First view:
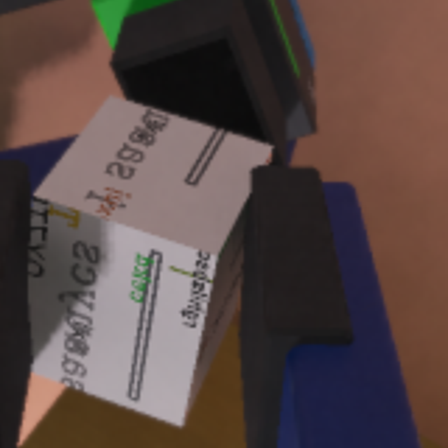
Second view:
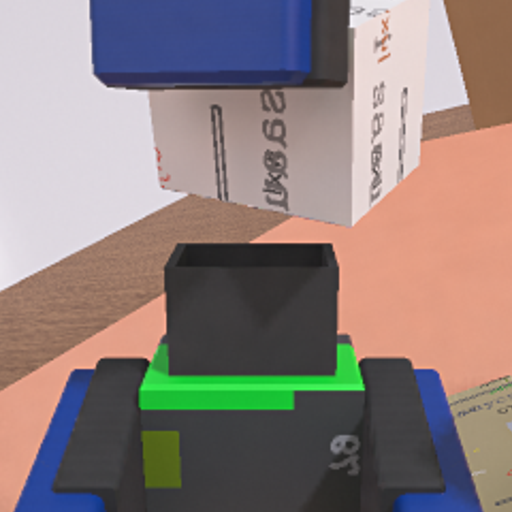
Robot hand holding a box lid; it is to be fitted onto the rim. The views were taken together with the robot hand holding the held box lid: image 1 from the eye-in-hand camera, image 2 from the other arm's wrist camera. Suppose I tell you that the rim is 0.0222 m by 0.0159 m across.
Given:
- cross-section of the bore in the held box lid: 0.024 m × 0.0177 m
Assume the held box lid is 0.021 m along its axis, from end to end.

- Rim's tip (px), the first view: (200, 121)
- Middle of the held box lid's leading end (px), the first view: (176, 207)
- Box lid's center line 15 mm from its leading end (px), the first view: (132, 282)
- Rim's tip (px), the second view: (253, 254)
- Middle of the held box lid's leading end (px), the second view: (291, 178)
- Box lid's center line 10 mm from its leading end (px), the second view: (289, 97)
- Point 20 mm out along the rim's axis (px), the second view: (251, 98)
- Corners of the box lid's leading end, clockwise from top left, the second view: (160, 189), (243, 137), (418, 166), (351, 229)
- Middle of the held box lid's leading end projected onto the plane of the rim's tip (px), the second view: (290, 261)
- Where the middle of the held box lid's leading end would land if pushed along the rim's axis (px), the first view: (183, 162)
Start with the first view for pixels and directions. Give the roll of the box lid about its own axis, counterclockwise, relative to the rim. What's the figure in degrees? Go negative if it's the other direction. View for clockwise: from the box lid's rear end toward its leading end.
-30
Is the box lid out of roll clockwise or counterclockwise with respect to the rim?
Clockwise
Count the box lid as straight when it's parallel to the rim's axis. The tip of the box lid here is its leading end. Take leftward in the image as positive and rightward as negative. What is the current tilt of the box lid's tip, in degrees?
-14°
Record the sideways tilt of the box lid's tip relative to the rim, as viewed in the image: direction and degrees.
Right, 14°
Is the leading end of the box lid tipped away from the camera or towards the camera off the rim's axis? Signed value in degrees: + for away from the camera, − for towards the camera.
-5
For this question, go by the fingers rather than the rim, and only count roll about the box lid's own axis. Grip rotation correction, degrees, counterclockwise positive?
+7°
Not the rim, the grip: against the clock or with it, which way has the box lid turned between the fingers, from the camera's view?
with
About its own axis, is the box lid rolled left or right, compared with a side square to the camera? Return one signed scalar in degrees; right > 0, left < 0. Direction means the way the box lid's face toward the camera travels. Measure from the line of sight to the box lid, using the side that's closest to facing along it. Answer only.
-16
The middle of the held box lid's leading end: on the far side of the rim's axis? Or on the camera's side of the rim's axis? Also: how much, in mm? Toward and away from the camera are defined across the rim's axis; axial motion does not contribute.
6.5 mm to the far side
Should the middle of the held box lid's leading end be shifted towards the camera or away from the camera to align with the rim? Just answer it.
Towards
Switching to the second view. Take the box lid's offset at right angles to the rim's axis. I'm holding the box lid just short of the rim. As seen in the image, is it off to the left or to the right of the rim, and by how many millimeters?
To the right, 5.0 mm
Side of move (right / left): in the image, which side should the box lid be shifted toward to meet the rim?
Left
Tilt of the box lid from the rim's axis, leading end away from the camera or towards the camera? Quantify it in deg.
15 degrees away
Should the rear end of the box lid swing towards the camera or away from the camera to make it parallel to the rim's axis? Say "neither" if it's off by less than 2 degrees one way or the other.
Away
